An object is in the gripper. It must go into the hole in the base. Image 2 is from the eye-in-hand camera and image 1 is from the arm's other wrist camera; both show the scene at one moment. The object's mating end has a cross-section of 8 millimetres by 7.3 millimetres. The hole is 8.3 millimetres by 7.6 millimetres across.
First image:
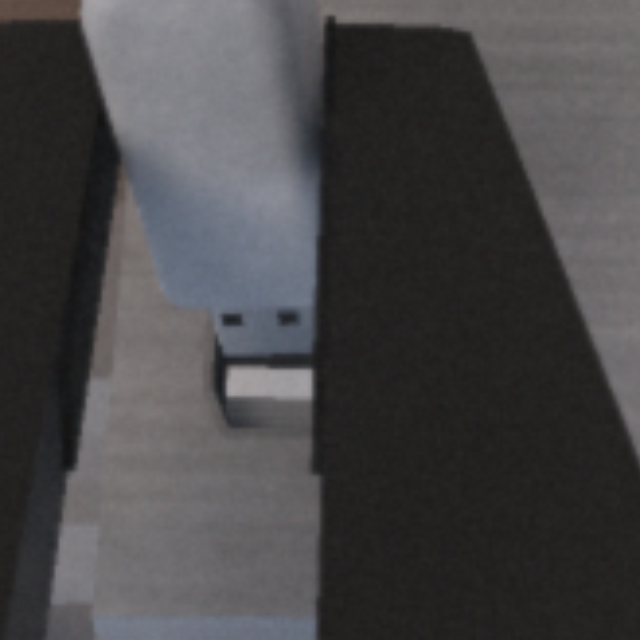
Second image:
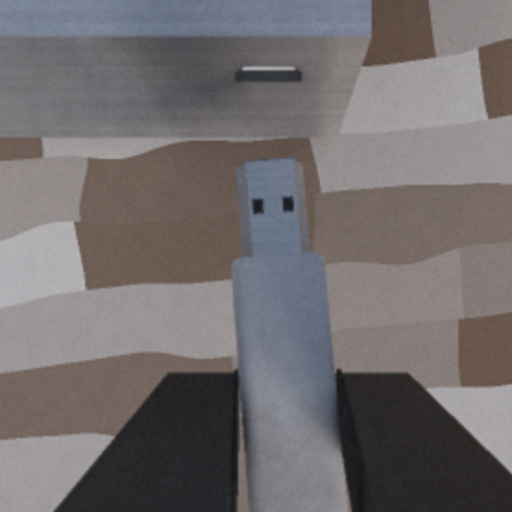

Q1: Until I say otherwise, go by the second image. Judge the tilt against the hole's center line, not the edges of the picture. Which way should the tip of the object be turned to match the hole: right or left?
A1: Right

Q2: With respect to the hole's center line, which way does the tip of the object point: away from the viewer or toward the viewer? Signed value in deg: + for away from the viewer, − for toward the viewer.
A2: 6

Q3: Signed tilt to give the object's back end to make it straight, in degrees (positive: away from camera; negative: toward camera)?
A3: +6°

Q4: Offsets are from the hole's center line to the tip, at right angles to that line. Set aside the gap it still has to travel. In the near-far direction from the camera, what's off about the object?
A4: It's too near the camera.
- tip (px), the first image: x=270, y=302
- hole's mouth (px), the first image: x=273, y=377
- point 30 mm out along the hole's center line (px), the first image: x=266, y=132
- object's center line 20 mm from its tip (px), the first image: x=239, y=160
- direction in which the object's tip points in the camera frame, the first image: [0.05, 0.60, 0.80]
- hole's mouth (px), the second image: x=268, y=74
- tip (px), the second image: x=268, y=166
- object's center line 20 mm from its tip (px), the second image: x=282, y=331
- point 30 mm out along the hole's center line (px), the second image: x=269, y=320
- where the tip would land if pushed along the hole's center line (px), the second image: x=268, y=72
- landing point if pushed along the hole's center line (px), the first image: x=273, y=389
